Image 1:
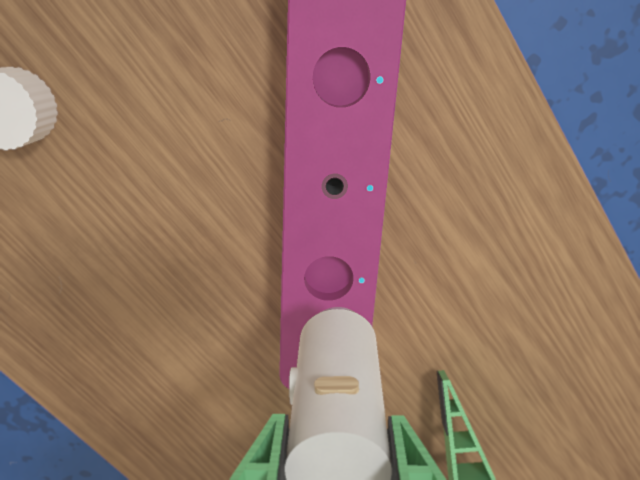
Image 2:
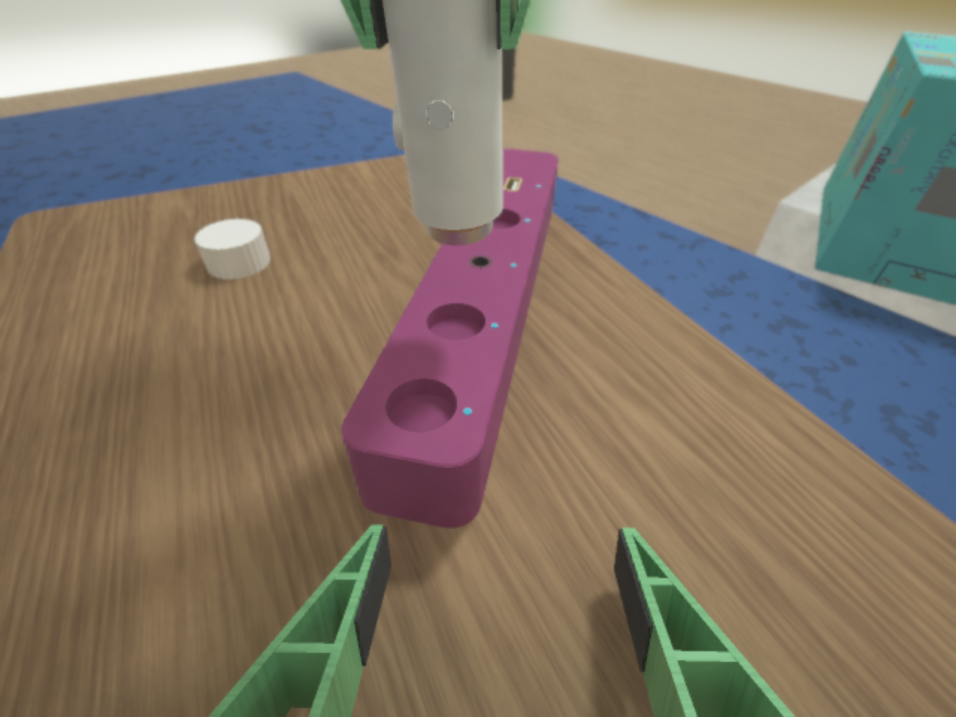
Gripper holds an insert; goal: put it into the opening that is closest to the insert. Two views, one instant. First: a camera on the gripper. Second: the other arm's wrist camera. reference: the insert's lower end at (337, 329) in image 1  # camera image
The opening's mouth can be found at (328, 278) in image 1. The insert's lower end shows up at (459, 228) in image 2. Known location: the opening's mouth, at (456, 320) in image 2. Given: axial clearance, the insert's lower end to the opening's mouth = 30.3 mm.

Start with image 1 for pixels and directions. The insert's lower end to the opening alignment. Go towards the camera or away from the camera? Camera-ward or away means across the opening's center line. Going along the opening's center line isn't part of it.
Towards

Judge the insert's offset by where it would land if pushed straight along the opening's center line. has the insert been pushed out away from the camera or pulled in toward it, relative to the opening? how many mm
pushed out away from the camera, 2 mm

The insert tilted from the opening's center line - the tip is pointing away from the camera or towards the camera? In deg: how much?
Towards, 1.8 degrees

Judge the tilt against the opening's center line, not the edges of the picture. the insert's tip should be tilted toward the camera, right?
no

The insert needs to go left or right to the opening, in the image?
Left

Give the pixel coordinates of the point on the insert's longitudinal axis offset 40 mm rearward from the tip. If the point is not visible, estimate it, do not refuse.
(338, 434)

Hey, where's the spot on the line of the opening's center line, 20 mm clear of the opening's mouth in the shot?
(330, 307)

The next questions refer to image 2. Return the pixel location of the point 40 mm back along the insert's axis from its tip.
(445, 39)

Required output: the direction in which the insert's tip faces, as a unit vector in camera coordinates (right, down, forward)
[0.03, 0.72, 0.70]

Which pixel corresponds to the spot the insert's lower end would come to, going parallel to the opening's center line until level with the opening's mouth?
(461, 324)

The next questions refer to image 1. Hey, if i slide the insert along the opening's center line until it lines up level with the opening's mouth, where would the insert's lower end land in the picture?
(333, 282)

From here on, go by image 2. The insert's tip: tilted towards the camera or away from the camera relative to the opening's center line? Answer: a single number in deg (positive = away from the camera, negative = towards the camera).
+1.4
